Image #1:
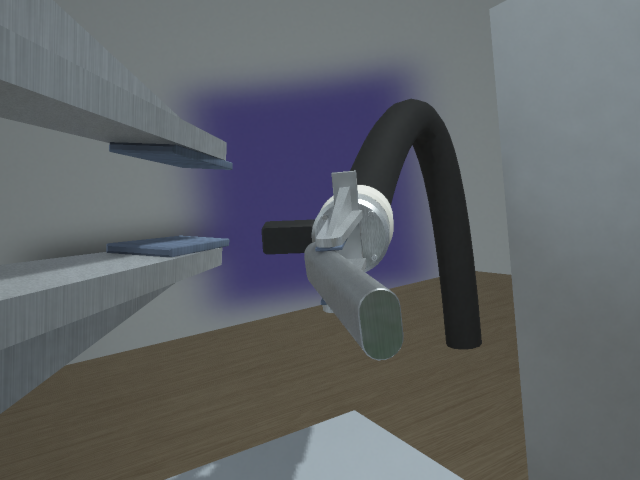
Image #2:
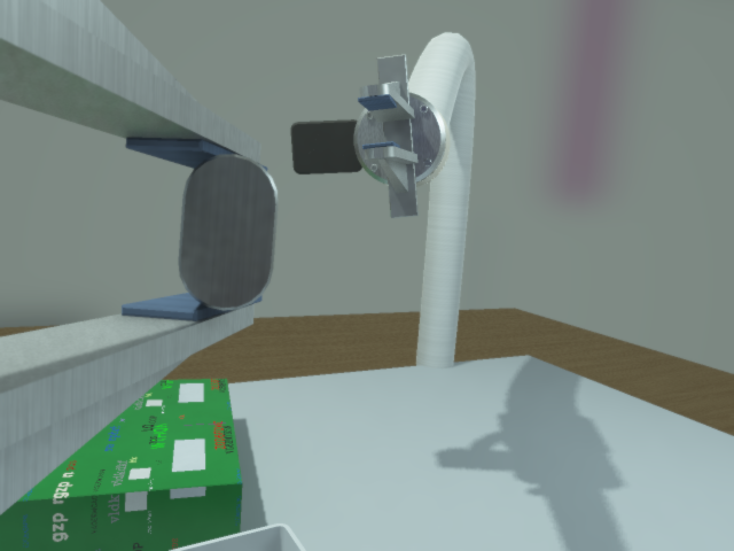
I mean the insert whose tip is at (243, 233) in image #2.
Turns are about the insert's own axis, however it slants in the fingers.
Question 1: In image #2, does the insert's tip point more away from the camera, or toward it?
Away

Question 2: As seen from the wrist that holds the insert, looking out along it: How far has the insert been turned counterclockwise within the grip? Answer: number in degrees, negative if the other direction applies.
-2

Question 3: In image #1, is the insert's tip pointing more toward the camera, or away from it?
Toward
